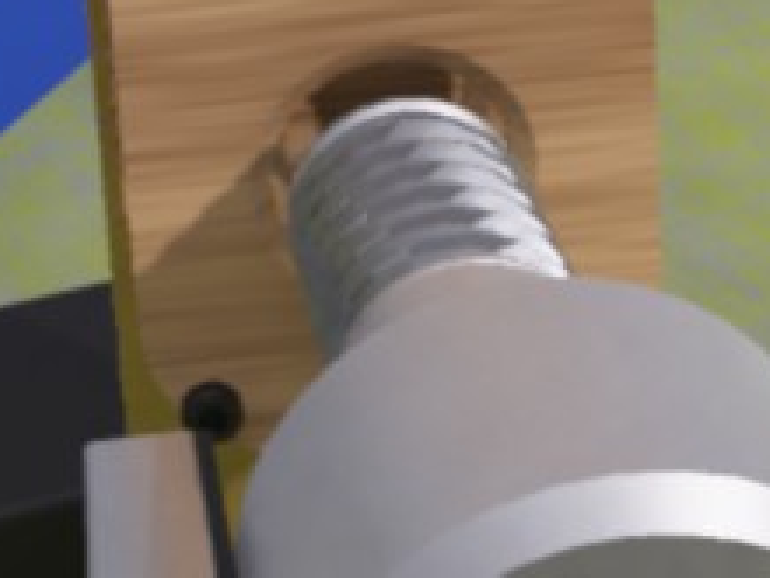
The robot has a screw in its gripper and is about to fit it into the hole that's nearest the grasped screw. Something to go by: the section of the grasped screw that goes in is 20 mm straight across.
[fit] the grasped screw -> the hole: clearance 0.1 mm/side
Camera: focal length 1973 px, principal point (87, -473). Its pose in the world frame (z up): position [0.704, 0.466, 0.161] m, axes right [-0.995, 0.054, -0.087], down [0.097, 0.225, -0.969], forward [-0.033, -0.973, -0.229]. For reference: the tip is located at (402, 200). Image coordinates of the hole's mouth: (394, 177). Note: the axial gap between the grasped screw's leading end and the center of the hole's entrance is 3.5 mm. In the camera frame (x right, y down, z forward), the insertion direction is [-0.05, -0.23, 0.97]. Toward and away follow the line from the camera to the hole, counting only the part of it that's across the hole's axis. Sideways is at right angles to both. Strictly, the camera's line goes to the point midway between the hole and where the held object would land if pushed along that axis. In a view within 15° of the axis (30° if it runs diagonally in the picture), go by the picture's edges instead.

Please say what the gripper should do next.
It's lined up and straight, so slide it straight in.
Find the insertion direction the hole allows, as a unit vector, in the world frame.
[0.00, -1.00, 0.00]
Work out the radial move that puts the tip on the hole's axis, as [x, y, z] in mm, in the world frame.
[0.0, 0.0, 0.0]
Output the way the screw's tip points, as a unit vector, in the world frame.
[0.01, -1.00, 0.00]
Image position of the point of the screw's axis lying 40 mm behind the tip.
(541, 560)
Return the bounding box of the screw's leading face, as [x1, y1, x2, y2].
[293, 100, 511, 299]
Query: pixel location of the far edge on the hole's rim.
(431, 277)
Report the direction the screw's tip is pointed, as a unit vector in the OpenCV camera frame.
[-0.06, -0.22, 0.97]
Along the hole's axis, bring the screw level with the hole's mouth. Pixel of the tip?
(394, 177)
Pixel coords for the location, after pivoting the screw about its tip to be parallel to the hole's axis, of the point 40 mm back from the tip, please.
(538, 561)
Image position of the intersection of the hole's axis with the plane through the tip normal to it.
(403, 200)
